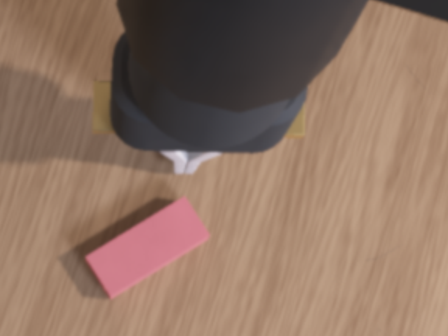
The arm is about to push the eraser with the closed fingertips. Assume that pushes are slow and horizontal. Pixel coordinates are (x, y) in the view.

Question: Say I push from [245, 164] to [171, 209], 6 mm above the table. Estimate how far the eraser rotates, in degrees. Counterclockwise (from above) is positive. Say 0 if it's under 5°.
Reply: 6

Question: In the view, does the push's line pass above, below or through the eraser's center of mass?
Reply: Above it

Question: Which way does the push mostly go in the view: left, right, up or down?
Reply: left
